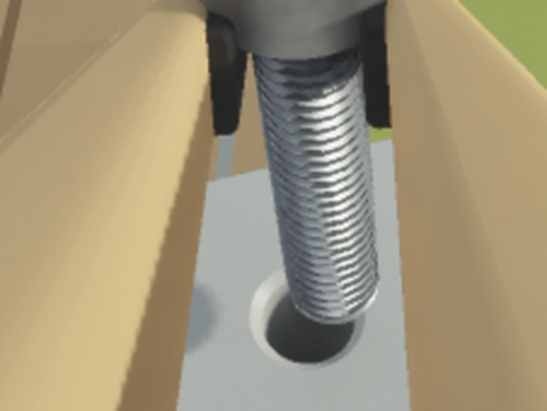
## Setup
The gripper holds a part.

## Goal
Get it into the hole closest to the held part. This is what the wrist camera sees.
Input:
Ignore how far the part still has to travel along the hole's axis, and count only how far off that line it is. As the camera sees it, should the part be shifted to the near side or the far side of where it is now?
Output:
the far side
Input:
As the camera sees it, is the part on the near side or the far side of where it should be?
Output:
the near side
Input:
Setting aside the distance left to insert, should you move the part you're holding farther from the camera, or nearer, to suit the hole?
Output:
Farther
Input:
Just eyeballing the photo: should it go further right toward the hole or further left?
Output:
It should go further left.
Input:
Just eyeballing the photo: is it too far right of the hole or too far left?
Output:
It's too far right.
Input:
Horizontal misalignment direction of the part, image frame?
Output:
right
